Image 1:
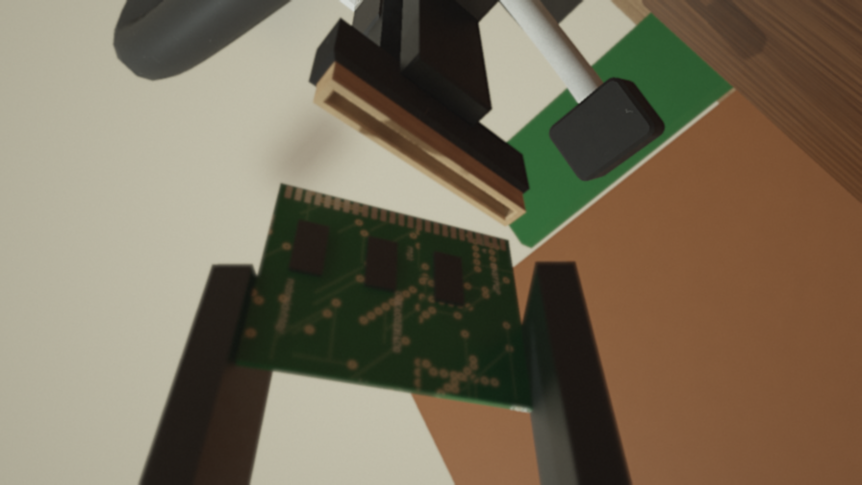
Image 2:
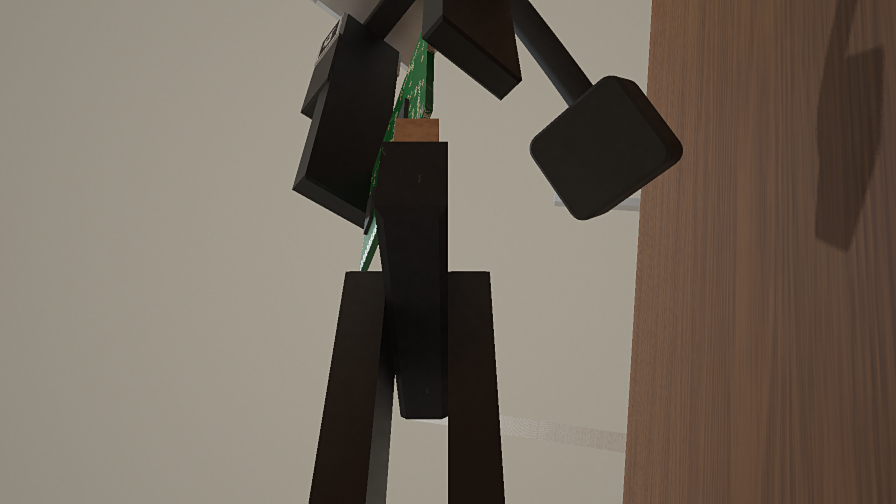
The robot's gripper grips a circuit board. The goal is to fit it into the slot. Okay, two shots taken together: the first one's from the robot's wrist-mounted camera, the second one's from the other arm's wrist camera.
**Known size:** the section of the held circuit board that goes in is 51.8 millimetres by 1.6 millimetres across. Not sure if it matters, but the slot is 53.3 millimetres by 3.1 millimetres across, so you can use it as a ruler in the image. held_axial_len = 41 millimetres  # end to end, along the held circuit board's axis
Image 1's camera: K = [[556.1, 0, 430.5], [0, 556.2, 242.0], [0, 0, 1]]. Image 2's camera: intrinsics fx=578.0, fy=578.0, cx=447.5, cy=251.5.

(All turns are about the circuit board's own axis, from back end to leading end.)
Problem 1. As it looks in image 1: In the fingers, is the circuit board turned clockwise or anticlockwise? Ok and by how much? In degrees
clockwise, 20.0°
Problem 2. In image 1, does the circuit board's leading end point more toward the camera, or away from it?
away
